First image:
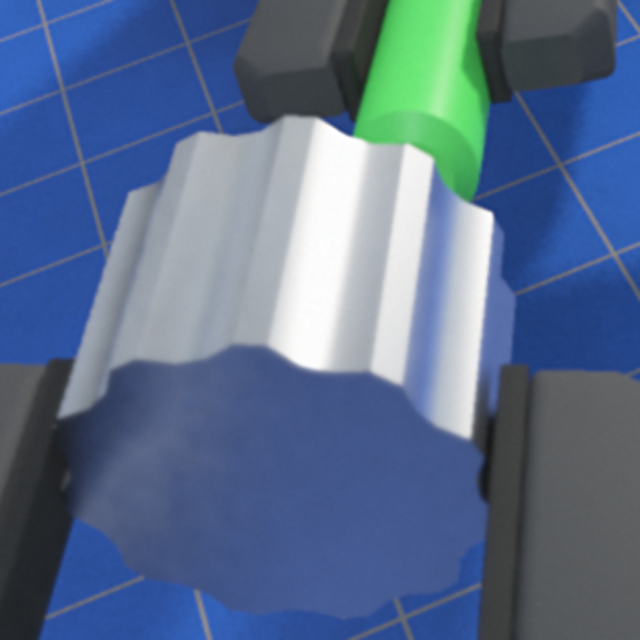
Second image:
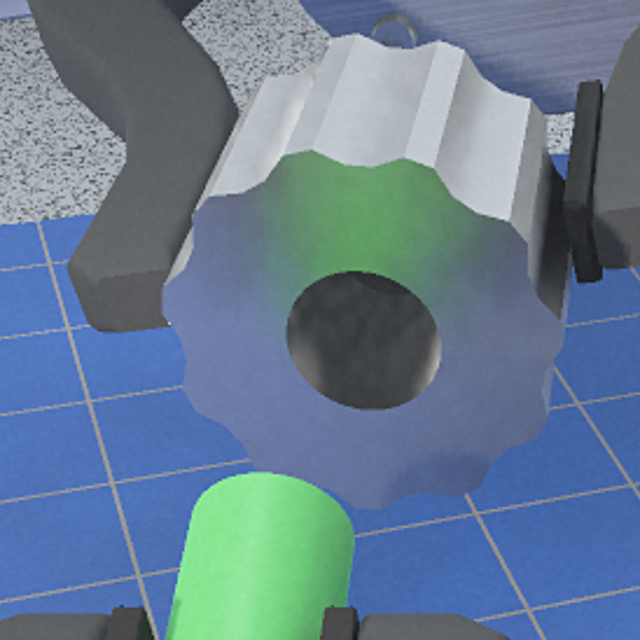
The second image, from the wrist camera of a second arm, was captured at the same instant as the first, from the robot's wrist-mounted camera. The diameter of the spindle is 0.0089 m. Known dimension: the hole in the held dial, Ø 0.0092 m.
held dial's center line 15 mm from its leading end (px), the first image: (284, 463)
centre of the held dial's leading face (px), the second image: (363, 342)
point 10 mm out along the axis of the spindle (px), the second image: (297, 396)
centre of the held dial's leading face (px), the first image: (320, 275)
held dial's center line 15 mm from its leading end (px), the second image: (396, 229)
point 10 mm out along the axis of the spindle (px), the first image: (394, 263)
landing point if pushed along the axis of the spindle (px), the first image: (349, 166)
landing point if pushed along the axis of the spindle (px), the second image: (342, 492)
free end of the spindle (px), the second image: (276, 514)

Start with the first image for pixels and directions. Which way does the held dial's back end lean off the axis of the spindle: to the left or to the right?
right
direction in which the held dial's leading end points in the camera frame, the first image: [0.00, -0.79, 0.61]
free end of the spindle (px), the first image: (411, 180)

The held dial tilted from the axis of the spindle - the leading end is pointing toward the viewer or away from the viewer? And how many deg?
toward, 9°

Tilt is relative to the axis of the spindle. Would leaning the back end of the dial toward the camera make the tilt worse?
No

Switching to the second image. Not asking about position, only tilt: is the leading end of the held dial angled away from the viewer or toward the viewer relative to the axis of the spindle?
toward

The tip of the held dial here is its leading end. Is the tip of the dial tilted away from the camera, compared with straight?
No

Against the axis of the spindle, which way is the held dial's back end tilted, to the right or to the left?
right

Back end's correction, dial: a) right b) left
b
